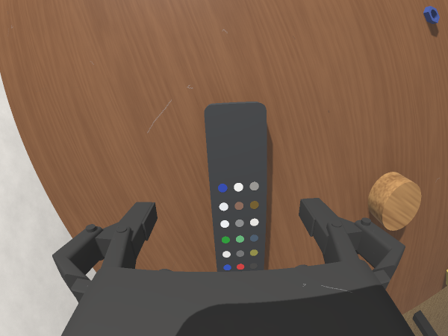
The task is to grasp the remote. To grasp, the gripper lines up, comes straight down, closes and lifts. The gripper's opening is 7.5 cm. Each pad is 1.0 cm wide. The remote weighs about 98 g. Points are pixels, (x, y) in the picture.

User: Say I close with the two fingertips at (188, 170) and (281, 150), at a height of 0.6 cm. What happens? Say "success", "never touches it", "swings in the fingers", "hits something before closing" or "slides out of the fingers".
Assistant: success
